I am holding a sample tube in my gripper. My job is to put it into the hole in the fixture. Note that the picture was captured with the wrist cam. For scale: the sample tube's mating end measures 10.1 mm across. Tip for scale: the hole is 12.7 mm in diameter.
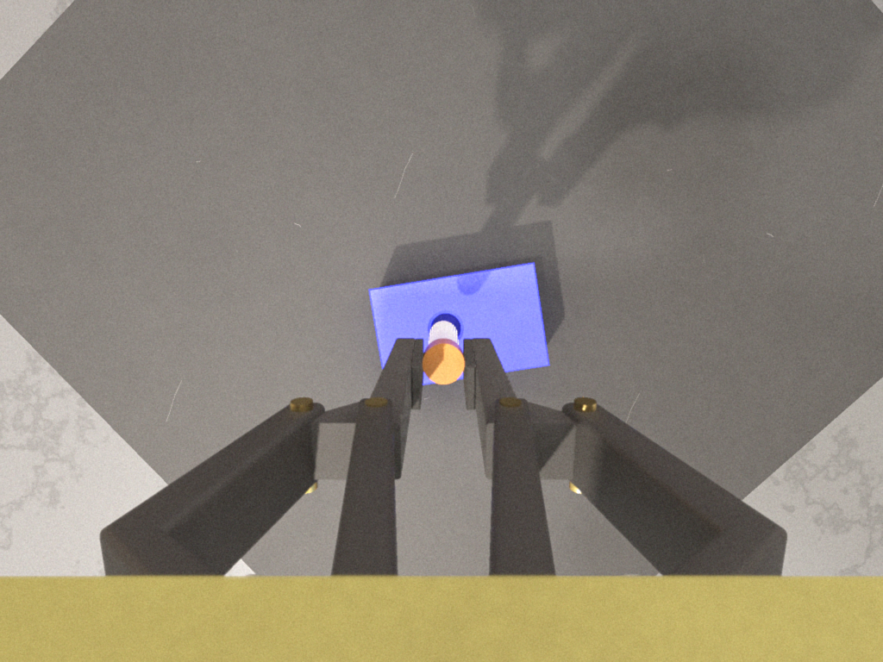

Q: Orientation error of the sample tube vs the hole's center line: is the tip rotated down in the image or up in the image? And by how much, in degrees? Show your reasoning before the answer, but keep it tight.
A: Tip at (443, 334)
30 mm back along its center line: (443, 351)
If it were straight, that would be at (440, 341)
The difference has a component of 9.9 px down in the image
At about 3.14 px/mm, that's 9.9 / 3.14 = 3.2 mm
Its rear end leans asin(3.2 / 30) = 6° that way, so its tip points up in the image
=> Up, 6°
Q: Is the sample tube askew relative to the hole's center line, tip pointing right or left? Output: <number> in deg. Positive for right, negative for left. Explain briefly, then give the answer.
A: Tip at (443, 334)
30 mm back along its center line: (443, 351)
If it were straight, that would be at (440, 341)
The difference has a component of 2.9 px right
At about 3.16 px/mm, that's 2.9 / 3.16 = 0.9 mm
Its rear end leans asin(0.9 / 30) = 2° that way, so its tip points left
=> -2
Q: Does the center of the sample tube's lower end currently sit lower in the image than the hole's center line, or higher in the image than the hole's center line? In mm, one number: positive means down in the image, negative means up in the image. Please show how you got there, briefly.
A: Tip at (443, 334), hole at (445, 328)
Gap along the axis ≈ 28.7 mm
Pushed straight in, it lands at (445, 328)
Its miss has a component of 0.0 px up in the image
Scale that way ≈ 2.41 px/mm
Offset = 0.0 / 2.41 = 0.0 mm
=> 0.0
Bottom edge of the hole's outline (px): (445, 343)
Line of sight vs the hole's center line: 4°
